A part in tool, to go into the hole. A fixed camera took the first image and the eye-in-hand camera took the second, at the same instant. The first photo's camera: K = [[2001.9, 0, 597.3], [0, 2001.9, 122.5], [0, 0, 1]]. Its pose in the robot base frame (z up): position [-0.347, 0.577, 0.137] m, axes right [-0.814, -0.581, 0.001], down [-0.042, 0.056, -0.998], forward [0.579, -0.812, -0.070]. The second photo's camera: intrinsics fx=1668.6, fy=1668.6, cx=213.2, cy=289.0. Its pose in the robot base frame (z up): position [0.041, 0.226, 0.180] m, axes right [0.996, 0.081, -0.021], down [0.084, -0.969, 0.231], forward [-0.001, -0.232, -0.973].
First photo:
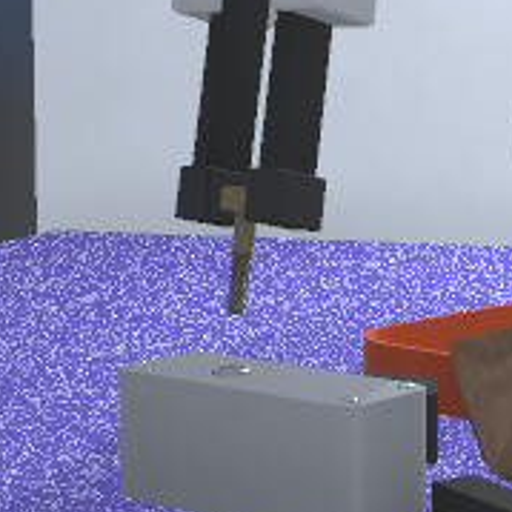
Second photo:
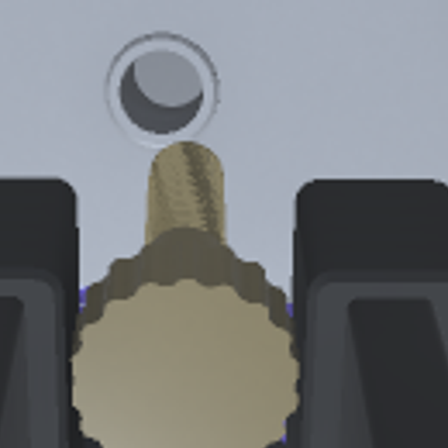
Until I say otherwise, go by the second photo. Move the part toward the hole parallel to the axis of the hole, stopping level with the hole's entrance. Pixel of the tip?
(191,149)
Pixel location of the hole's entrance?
(161,92)
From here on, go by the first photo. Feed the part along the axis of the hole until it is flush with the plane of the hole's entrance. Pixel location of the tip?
(235,363)
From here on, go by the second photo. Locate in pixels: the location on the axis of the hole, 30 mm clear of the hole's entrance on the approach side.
(138,143)
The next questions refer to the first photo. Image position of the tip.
(235,314)
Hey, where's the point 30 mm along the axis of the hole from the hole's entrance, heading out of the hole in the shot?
(229,254)
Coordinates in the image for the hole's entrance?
(230,367)
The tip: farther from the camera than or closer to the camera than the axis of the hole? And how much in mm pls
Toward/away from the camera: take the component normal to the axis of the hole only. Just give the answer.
5.4 mm farther
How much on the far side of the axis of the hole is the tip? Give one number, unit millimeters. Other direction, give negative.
5.4
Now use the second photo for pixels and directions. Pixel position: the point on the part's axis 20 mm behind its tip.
(185,287)
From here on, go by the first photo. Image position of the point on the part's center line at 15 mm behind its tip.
(241,258)
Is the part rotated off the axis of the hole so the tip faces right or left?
Left
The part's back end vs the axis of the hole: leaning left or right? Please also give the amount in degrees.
7° right
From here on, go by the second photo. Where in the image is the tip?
(186,174)
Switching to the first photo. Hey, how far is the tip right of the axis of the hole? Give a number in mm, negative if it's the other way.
1.3
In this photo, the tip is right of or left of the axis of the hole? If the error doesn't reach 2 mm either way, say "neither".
neither
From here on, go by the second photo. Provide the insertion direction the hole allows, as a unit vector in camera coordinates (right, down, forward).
[0.02, -0.23, 0.97]
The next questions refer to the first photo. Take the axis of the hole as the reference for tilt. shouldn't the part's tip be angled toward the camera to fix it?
no
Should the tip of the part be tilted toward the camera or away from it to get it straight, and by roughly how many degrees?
Away from the camera, 11°
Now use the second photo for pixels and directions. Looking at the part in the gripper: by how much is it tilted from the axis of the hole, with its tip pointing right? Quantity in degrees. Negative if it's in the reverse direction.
-2
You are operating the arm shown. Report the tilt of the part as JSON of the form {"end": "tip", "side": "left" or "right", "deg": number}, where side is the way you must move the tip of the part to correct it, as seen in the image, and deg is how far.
{"end": "tip", "side": "right", "deg": 2}
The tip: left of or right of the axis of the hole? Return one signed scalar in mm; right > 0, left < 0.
2.6
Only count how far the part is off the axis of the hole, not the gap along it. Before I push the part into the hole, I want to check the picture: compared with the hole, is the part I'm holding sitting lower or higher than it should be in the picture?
lower
